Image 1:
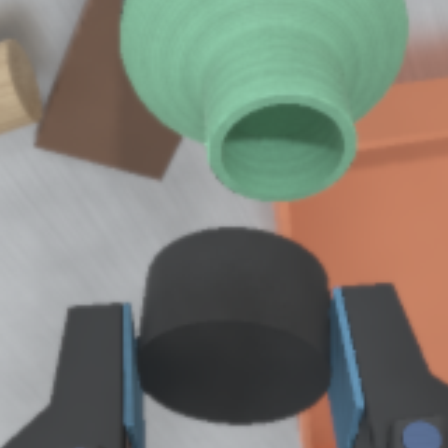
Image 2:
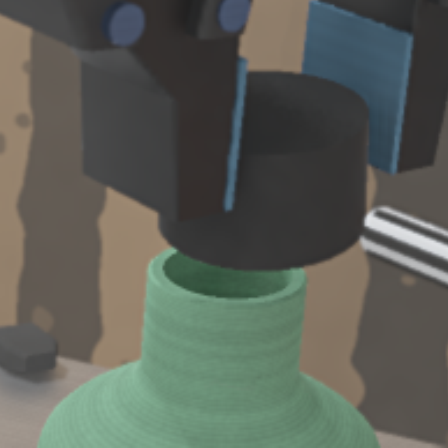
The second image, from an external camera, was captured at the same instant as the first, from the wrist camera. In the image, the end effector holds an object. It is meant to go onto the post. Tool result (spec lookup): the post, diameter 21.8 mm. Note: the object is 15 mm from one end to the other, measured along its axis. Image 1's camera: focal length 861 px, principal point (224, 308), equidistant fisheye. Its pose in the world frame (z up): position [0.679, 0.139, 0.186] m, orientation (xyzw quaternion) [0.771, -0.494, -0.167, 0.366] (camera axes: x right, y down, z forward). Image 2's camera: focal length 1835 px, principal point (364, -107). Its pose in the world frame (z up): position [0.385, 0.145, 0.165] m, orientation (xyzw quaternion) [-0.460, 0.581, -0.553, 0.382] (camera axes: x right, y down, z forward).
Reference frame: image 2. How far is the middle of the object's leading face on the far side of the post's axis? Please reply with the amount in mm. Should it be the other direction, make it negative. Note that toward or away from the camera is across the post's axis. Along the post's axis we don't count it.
-14.9

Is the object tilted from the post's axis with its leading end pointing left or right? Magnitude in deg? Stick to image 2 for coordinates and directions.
Right, 4 degrees

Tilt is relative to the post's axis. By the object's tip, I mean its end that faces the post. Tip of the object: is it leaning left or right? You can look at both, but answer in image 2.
Right.

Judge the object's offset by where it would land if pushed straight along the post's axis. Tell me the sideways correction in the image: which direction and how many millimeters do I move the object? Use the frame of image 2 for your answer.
Left, 3.9 mm

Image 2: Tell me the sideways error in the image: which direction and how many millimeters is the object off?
Right, 3.9 mm

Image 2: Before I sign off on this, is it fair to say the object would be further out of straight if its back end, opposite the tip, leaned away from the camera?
No

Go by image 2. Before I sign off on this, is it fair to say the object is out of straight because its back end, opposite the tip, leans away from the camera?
No
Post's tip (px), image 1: (282, 151)
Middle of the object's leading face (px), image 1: (237, 286)
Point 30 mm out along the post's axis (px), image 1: (307, 320)
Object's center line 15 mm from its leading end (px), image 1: (232, 374)
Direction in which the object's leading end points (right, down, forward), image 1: [0.06, -0.80, 0.59]
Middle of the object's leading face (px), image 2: (262, 222)
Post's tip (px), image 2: (228, 270)
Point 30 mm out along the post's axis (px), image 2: (246, 61)
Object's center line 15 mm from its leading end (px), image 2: (263, 113)
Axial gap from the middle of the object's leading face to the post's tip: 13.5 mm
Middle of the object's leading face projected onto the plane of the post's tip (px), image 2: (253, 320)
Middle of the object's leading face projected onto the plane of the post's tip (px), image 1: (232, 218)
